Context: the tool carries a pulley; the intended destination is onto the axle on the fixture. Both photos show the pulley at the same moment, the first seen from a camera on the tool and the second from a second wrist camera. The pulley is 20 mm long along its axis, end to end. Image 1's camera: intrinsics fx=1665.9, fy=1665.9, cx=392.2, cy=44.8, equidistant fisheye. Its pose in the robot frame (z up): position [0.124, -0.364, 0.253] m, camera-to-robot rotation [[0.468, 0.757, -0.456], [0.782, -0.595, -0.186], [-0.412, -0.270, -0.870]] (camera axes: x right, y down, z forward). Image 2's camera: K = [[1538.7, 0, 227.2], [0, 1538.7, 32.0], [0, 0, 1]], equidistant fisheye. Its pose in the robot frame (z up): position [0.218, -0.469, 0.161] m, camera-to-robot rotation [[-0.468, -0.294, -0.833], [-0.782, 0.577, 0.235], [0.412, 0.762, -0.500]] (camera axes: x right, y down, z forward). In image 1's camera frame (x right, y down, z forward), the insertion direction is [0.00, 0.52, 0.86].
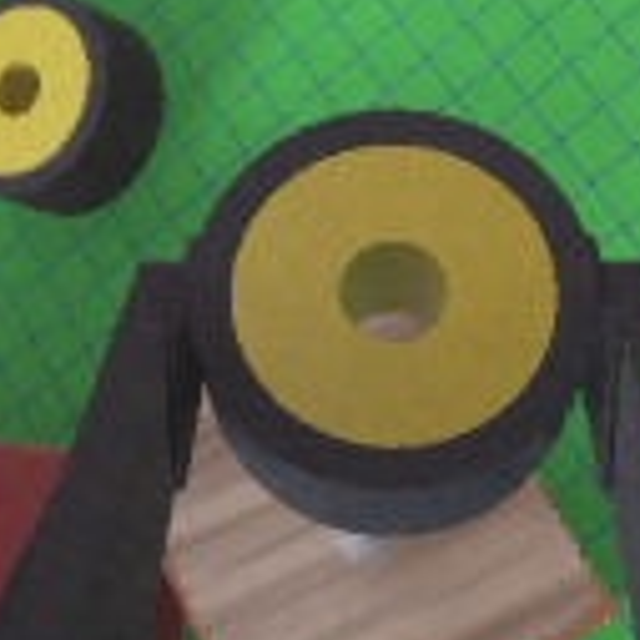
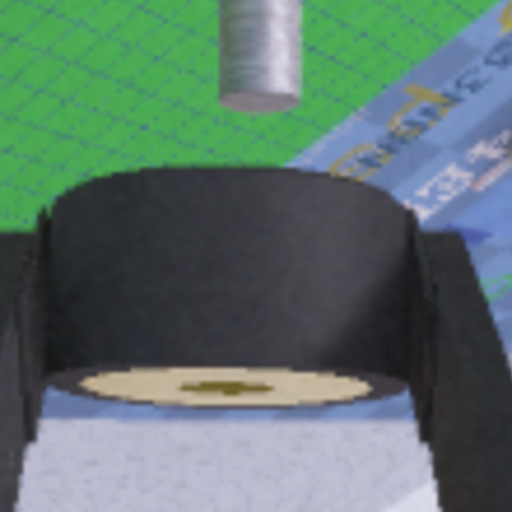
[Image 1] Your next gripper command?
Shift the pulley 3.6 mm left and 1.2 mm away from the camera. Then guide it straight on.
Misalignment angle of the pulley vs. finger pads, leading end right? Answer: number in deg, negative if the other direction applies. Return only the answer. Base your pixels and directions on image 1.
-0.9
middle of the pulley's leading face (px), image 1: (391, 359)
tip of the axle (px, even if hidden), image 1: (360, 389)
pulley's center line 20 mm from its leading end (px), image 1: (394, 291)
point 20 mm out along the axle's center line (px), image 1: (356, 326)
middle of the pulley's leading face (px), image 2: (229, 210)
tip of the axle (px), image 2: (260, 102)
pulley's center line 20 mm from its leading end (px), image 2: (226, 386)
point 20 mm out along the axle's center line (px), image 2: (261, 272)
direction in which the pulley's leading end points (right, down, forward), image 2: [0.02, -0.94, 0.35]
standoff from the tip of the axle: 13.0 mm
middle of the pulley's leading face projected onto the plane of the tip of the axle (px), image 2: (229, 99)
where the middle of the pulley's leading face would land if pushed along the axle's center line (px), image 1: (391, 398)
